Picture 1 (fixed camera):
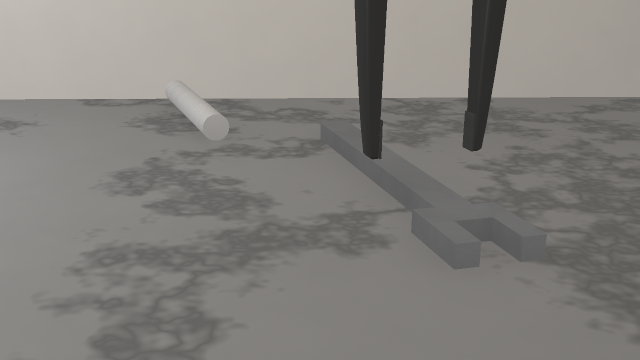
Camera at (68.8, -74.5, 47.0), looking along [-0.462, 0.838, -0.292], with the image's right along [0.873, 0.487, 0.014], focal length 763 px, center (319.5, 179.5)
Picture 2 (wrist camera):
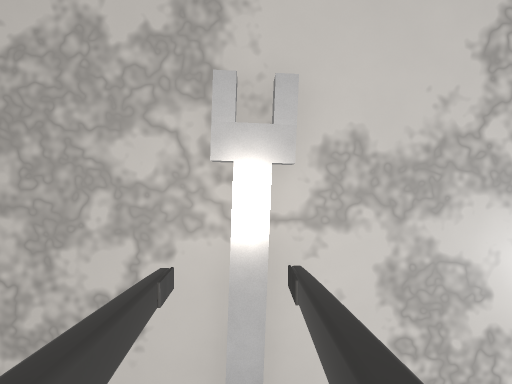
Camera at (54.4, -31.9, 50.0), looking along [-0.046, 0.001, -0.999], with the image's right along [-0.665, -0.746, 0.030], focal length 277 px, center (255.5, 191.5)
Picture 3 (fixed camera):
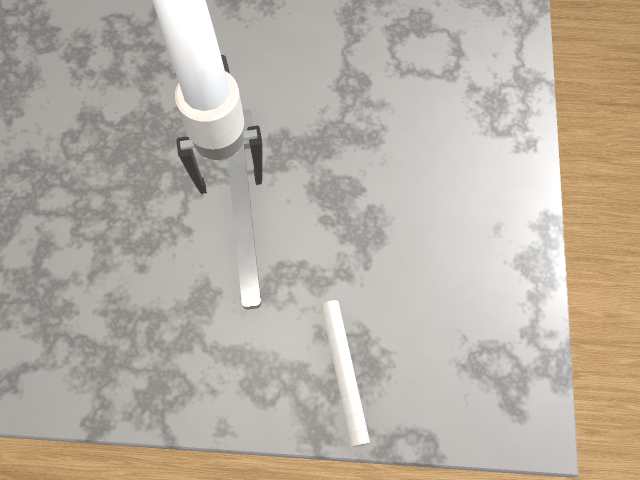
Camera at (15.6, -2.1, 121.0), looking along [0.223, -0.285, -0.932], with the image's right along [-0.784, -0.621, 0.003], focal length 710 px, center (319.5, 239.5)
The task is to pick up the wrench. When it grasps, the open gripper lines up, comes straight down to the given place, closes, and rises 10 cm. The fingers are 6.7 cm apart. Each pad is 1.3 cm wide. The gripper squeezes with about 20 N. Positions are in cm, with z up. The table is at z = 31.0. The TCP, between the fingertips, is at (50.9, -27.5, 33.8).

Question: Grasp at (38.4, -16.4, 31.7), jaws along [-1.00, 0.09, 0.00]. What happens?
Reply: It slips out as the fingers close.
